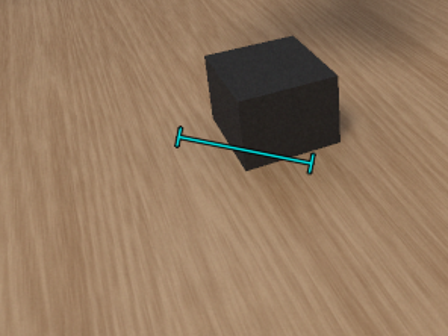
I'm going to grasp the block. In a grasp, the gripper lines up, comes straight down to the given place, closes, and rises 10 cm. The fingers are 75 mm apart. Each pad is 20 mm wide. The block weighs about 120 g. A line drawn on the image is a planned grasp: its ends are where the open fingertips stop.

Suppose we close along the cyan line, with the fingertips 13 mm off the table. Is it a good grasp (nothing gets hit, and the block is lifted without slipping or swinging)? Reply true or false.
false
